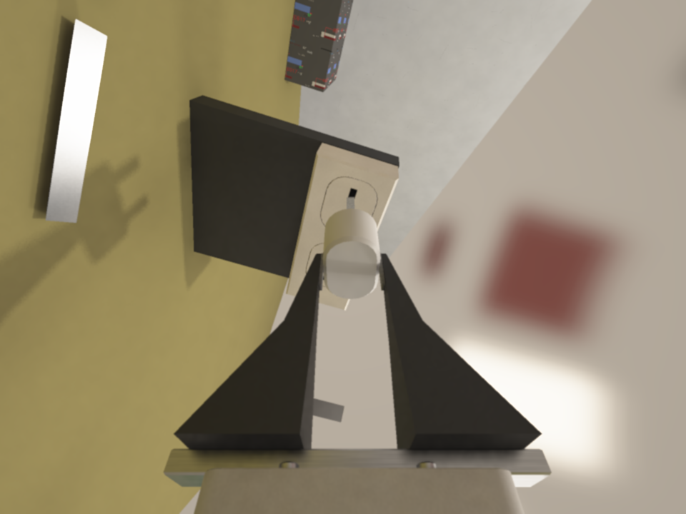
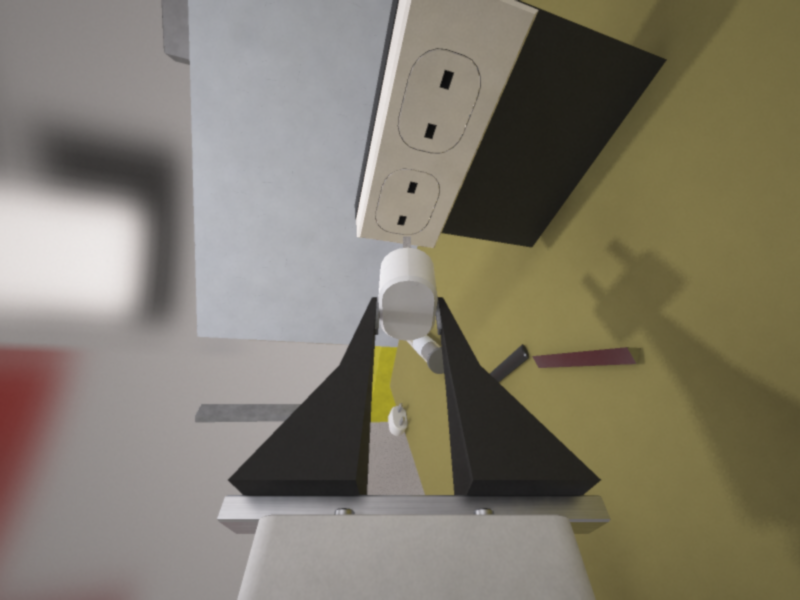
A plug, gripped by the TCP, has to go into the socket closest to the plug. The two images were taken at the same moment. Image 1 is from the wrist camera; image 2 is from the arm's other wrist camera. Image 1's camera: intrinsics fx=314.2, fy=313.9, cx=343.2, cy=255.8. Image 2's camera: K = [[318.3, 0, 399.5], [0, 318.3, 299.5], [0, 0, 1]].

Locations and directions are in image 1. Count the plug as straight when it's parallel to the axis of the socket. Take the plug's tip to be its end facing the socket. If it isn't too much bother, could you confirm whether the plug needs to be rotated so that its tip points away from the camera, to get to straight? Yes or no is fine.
Yes

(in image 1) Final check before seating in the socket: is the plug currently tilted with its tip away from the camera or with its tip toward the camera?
It is tilted with its tip 5.1° toward the camera.

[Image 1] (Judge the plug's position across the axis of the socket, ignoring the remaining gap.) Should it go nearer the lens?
No

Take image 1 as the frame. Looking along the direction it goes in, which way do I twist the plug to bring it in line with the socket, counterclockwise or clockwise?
Twist it 14.9° clockwise.

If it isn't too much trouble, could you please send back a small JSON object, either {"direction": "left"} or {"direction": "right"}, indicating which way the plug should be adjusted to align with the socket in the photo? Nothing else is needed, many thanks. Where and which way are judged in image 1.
{"direction": "left"}

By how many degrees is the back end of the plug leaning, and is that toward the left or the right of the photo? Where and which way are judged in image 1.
7.5°, toward the right.

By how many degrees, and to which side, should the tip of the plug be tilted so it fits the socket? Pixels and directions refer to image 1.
7.5° to the right
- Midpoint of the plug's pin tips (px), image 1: (350, 219)
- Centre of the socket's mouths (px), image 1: (348, 208)
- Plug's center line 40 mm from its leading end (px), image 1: (351, 270)
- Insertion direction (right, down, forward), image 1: [0.11, -0.59, 0.80]
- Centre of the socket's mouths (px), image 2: (406, 204)
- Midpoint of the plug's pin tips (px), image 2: (406, 259)
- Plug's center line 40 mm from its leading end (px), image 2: (407, 311)
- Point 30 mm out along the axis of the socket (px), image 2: (414, 236)
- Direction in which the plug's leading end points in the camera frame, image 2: [0.00, -0.68, 0.74]
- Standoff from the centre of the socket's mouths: 34.2 mm
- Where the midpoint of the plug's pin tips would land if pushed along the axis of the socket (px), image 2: (399, 221)
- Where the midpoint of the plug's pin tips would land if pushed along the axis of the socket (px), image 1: (355, 192)

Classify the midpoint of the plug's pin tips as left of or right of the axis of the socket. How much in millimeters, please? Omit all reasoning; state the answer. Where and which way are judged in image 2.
Left, 6.5 mm

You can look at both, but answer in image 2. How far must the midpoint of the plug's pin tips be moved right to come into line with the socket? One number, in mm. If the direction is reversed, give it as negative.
6.5

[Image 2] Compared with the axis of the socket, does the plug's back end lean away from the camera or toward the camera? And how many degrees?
Toward, 7.4°
